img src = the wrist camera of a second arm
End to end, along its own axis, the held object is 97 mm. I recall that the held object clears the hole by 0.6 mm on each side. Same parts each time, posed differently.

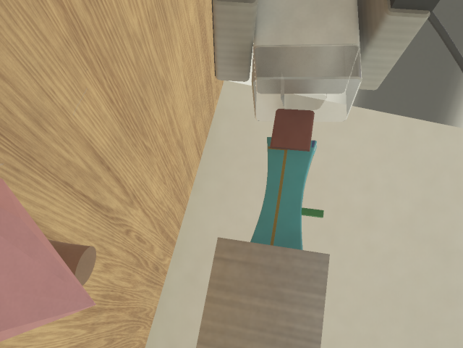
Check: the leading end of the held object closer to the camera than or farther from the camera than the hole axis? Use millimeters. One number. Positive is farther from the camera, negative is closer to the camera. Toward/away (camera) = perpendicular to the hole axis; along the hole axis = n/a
+4.3

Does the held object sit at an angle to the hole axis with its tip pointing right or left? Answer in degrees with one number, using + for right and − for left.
+7

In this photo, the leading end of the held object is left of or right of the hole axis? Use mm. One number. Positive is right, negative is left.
-1.8
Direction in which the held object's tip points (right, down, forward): [0.18, -0.93, 0.31]

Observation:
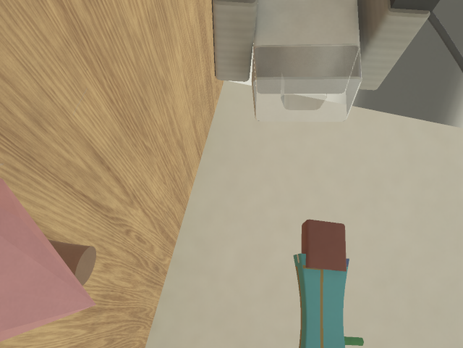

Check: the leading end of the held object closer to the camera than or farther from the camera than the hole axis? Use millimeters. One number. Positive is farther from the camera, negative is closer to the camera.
+6.9

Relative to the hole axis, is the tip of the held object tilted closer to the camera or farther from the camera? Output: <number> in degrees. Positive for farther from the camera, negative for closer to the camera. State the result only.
0

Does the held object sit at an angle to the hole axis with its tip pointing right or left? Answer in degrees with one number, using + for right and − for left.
0

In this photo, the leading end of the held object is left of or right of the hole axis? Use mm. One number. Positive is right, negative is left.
+4.1
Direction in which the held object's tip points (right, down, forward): [0.07, -0.94, 0.33]

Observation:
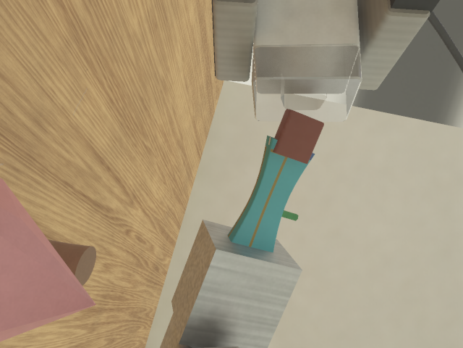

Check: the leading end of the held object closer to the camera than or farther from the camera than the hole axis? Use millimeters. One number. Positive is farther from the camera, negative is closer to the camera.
-0.5

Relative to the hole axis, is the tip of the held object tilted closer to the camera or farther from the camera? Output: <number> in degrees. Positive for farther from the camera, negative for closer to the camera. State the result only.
-26

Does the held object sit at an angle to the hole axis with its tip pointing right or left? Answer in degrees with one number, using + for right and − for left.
+23

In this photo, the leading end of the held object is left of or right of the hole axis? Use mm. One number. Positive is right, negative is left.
+0.2
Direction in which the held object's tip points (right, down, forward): [0.36, -0.92, -0.18]

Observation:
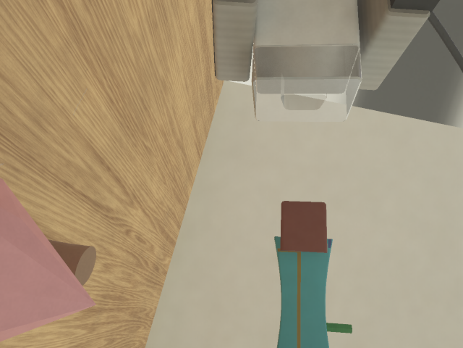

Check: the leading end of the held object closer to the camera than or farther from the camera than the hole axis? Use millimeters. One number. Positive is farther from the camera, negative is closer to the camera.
0.0

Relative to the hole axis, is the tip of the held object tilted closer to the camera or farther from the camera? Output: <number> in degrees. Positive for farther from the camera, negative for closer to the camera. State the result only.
0

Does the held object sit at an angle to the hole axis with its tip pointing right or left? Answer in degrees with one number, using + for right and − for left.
0

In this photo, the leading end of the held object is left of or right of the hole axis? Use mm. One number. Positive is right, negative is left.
0.0
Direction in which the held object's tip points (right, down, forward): [0.06, -0.94, 0.33]

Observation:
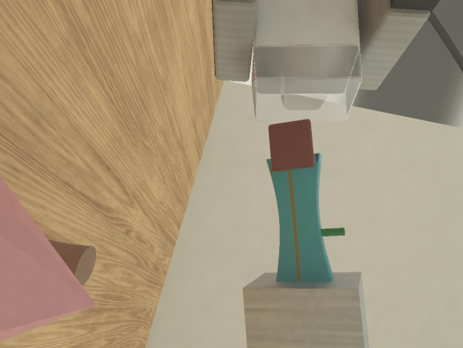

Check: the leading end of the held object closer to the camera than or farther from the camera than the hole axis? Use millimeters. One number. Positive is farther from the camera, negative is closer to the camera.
-4.0

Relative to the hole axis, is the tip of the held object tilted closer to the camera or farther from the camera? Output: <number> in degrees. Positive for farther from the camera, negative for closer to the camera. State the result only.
-15

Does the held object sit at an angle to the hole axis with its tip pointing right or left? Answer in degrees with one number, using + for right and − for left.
-5

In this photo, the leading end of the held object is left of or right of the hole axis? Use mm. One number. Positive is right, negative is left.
-2.8
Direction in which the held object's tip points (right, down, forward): [-0.07, -0.99, 0.09]

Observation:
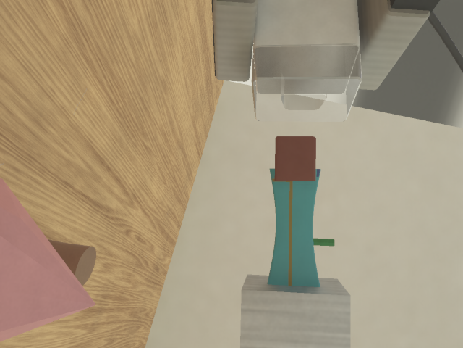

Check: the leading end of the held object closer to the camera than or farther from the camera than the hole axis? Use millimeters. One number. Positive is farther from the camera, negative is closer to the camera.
+2.6

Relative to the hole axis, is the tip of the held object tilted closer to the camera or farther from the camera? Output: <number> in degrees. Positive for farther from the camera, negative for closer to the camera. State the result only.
-15

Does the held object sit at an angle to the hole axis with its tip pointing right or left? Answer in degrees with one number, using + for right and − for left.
0

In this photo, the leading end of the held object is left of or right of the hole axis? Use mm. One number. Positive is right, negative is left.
-1.9
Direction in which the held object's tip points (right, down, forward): [0.02, -1.00, 0.07]

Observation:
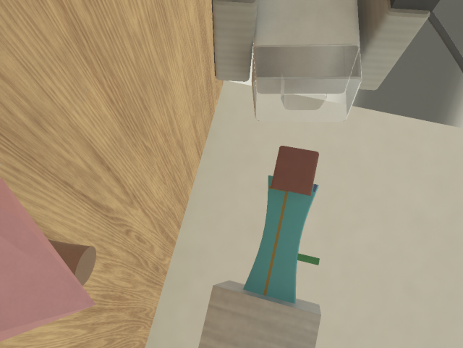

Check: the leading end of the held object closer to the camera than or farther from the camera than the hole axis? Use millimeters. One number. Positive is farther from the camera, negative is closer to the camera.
+4.5

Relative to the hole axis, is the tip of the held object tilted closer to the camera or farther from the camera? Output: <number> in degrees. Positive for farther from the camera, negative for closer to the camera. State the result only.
-8

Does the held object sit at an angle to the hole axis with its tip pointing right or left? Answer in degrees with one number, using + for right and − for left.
+11

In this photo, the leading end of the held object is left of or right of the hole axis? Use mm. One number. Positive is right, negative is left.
-0.7
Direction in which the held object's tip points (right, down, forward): [0.23, -0.96, 0.16]

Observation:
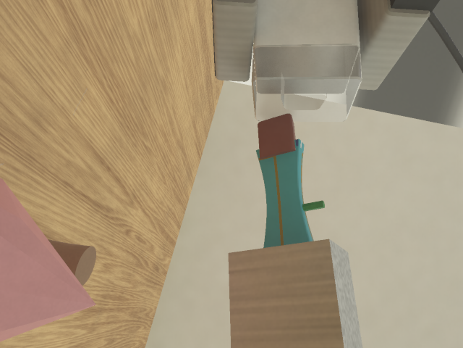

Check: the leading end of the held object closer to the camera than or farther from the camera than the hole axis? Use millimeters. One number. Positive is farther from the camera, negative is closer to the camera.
+9.3

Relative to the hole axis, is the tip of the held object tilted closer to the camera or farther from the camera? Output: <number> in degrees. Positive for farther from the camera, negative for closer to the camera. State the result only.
+3

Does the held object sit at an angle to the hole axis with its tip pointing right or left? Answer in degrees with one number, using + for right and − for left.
-6

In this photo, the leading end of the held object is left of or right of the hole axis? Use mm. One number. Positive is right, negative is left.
-6.6
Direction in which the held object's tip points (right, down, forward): [-0.03, -0.92, 0.39]
